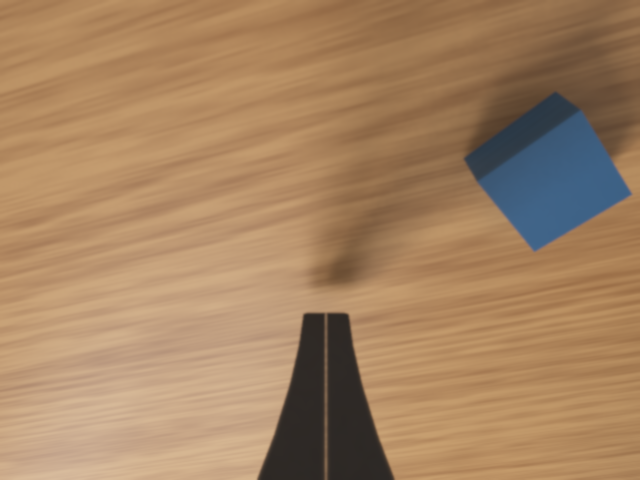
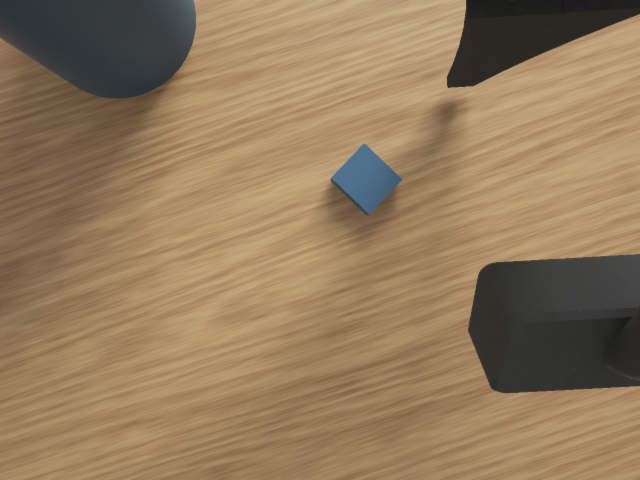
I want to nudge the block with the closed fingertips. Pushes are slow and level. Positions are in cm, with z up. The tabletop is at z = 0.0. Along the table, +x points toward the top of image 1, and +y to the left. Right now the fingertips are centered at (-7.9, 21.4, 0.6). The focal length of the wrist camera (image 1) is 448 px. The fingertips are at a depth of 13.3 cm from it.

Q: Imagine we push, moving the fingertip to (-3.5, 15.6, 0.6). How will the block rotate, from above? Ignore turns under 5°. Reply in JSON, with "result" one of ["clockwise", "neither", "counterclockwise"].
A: {"result": "counterclockwise"}

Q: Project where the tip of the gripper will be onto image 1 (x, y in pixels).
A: (571, 187)

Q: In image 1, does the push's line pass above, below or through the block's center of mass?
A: Below it
